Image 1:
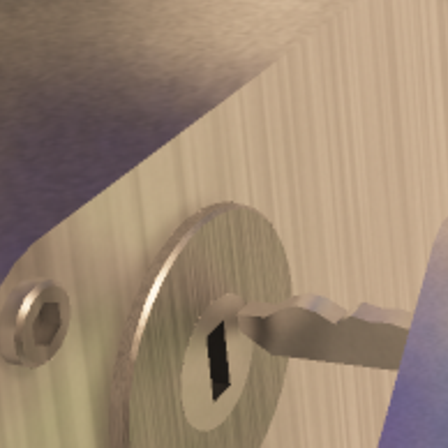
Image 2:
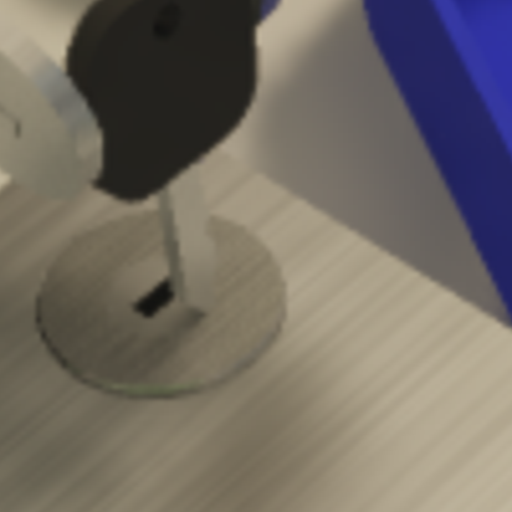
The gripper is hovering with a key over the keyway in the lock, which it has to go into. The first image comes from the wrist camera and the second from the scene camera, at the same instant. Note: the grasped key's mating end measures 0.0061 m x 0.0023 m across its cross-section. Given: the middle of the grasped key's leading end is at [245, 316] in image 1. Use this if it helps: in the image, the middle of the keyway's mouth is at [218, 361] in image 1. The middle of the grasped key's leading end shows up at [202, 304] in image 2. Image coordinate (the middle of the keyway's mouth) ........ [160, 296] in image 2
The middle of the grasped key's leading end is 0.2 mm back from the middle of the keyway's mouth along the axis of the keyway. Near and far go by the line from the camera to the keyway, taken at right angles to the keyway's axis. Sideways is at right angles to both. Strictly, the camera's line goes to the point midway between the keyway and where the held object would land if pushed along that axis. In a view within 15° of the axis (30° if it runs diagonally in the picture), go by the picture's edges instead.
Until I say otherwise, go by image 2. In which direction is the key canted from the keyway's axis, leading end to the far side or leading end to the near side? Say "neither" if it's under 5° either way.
neither

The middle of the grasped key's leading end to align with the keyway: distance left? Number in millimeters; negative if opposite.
4.4

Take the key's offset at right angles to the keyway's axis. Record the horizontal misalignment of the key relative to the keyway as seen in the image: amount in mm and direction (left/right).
4.4 mm right

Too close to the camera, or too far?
Too close.

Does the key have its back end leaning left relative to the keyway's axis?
No

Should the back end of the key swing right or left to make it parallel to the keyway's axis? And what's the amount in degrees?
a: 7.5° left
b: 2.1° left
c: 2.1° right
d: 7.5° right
b
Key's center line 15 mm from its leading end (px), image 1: [386, 332]
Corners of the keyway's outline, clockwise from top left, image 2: [130, 307], [171, 273], [190, 285], [148, 319]
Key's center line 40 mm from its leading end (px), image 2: [156, 19]
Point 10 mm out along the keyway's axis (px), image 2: [146, 234]
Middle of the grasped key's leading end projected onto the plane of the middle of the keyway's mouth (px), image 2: [202, 305]
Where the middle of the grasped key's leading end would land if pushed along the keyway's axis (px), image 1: [242, 315]
